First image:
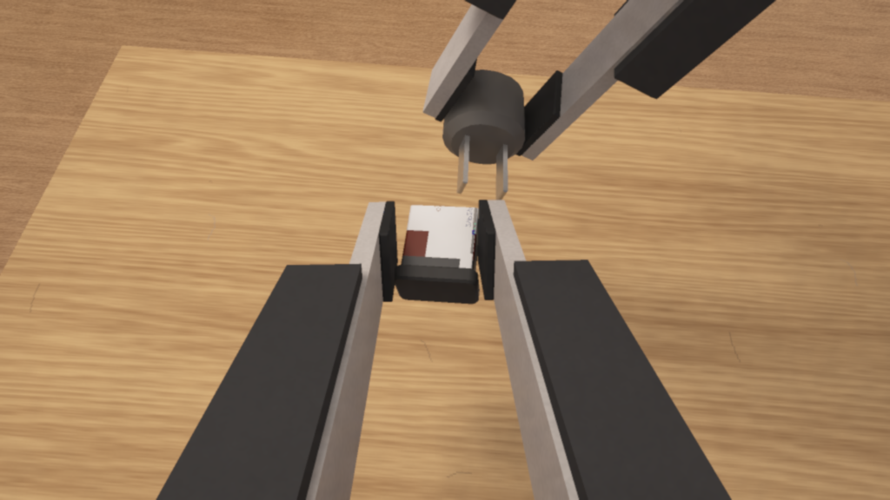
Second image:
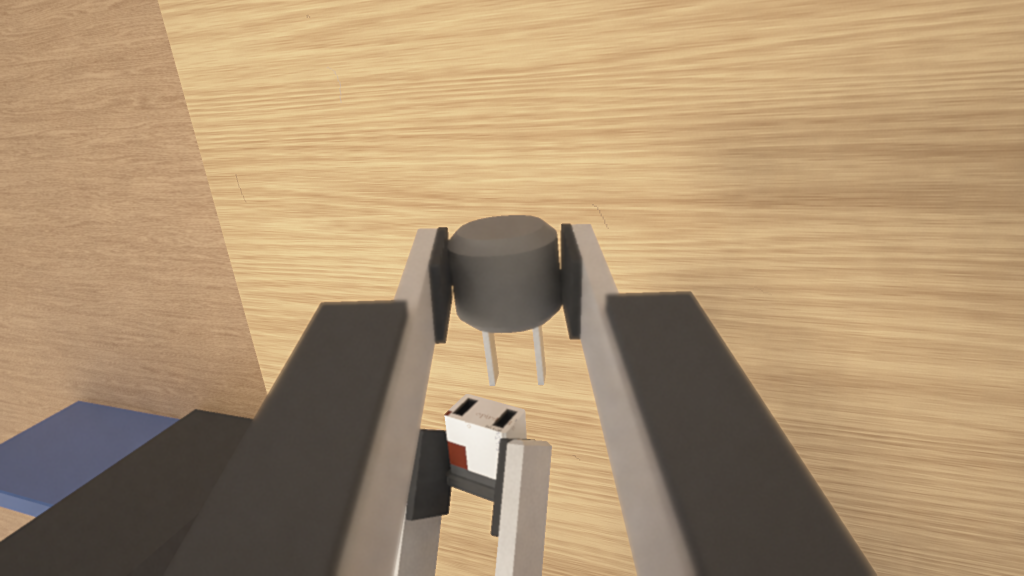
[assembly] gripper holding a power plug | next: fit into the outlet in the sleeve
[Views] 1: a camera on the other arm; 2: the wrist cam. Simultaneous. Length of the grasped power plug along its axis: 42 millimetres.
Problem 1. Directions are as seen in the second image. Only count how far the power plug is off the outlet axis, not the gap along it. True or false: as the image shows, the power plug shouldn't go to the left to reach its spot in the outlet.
False
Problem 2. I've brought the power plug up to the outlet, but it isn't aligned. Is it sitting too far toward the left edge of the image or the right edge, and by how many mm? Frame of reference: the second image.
The right edge, 9.6 mm
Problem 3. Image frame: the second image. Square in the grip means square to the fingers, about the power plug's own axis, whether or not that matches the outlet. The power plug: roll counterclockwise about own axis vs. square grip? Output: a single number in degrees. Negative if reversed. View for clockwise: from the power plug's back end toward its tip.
-9.1
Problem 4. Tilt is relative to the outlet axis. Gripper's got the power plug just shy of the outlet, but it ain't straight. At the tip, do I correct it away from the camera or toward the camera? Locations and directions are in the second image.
Away
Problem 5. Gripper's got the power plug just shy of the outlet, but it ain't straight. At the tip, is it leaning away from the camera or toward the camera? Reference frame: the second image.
Toward
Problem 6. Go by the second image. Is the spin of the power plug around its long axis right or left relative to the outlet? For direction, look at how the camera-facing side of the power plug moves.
right
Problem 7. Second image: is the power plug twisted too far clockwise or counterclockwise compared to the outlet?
counterclockwise
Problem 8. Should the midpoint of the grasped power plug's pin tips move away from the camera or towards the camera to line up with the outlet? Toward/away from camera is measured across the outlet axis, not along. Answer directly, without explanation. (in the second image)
away
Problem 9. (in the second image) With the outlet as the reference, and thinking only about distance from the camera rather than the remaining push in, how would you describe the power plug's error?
Closer to the camera than the target
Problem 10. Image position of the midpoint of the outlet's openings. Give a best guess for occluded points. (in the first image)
(446, 217)
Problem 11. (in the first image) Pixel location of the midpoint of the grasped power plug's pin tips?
(482, 192)
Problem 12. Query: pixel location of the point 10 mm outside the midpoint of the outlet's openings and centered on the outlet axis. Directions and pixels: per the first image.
(449, 189)
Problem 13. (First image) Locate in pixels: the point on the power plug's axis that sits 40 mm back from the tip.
(484, 96)
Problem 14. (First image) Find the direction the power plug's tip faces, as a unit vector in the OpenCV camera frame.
[-0.06, 0.87, -0.49]
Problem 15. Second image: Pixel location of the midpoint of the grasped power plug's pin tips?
(518, 380)
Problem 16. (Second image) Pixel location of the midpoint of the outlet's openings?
(484, 412)
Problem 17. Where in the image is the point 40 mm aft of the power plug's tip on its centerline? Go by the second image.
(501, 234)
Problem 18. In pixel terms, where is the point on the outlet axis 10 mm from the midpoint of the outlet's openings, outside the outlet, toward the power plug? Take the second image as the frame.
(482, 381)
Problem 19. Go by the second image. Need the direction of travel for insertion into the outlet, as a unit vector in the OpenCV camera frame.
[0.06, 0.91, 0.41]
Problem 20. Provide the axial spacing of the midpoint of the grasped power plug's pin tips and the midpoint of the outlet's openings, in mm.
11.2 mm
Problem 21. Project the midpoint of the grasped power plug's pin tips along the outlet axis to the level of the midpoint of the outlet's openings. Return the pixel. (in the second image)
(520, 415)
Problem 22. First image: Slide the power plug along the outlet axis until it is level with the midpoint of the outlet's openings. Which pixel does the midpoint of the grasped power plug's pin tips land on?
(479, 224)
